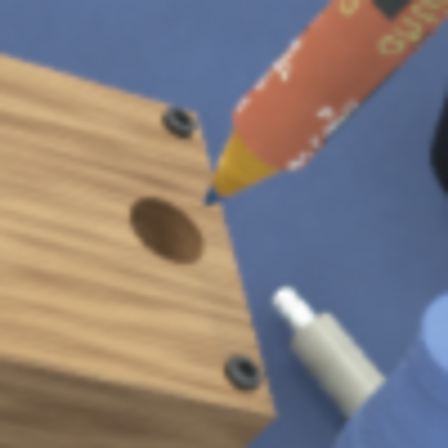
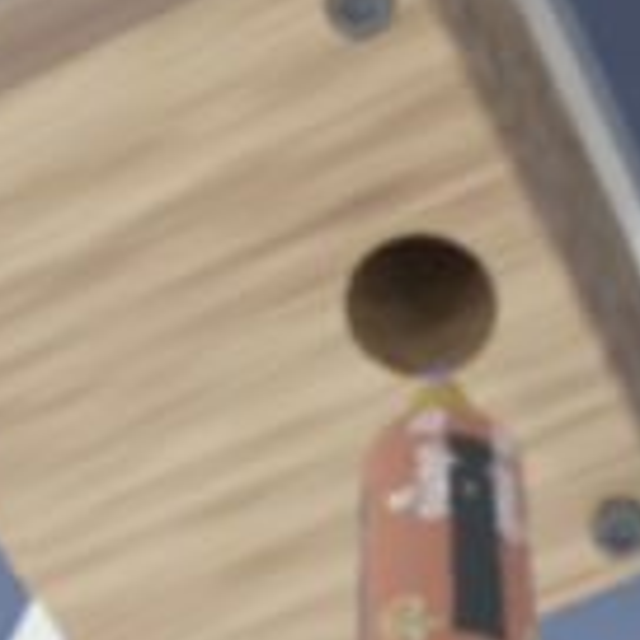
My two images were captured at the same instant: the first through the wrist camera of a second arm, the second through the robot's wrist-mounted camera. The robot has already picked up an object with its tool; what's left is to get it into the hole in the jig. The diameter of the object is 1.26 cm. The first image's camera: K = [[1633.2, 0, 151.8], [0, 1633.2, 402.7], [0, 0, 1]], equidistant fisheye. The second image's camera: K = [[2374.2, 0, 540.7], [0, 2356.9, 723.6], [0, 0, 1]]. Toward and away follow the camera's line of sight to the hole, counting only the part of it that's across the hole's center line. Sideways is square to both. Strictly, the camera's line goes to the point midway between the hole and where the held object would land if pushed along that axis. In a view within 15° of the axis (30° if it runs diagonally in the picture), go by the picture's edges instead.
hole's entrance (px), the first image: (167, 230)
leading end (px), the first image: (207, 203)
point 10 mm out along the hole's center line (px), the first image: (200, 187)
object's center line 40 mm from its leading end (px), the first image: (364, 35)
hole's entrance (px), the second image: (421, 306)
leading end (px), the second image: (439, 372)
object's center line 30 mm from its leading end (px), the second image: (445, 562)
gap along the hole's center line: 9.8 mm
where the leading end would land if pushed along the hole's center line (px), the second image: (441, 331)
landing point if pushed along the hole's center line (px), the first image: (173, 244)
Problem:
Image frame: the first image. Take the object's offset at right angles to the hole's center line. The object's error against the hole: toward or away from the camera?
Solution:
Toward
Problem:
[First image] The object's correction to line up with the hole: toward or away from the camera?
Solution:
Away
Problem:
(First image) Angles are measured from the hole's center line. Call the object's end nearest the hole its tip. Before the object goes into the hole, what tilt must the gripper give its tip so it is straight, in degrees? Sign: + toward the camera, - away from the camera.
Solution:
+6°
